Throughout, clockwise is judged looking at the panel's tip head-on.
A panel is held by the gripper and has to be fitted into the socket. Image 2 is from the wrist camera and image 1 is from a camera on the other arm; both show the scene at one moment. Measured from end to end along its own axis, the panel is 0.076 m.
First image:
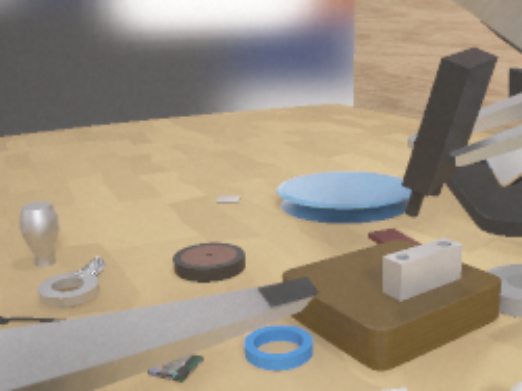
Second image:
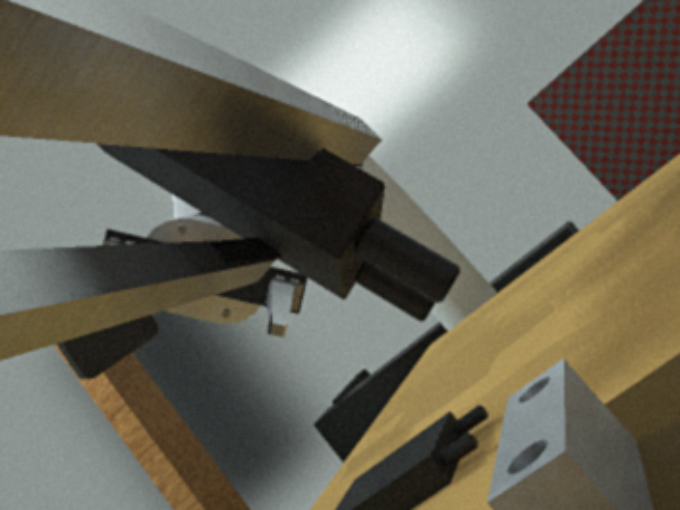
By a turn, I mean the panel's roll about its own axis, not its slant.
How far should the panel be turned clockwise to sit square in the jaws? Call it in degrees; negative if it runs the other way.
-27

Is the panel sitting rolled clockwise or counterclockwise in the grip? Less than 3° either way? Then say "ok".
Clockwise
